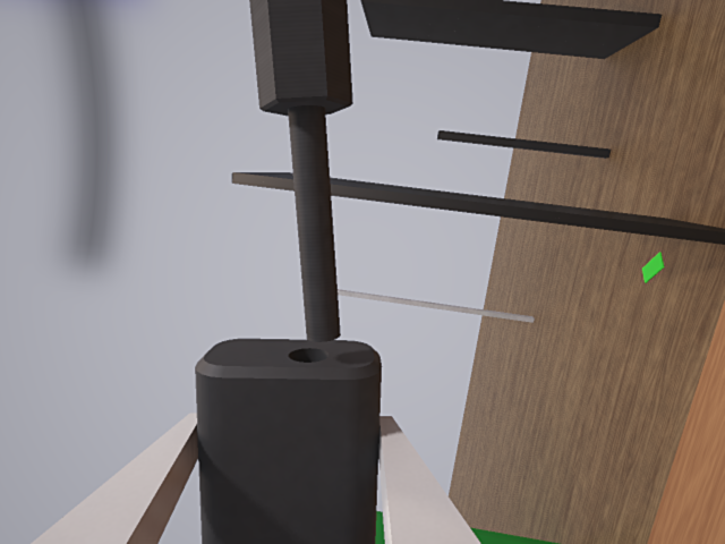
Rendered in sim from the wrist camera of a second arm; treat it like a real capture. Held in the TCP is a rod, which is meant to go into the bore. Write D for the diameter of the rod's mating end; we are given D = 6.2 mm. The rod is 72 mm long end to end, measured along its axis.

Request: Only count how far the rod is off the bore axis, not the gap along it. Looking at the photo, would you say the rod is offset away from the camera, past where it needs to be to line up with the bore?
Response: No
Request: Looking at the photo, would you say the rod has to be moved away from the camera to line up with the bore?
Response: Yes
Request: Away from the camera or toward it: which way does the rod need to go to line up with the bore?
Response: away
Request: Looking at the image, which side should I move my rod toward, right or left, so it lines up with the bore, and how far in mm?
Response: Left, 2.8 mm
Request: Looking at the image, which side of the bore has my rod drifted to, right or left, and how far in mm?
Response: Right, 2.8 mm
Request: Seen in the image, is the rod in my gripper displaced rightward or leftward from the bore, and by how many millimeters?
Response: Rightward, 2.8 mm
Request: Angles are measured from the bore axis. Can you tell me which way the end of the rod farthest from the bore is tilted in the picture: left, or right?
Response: Left
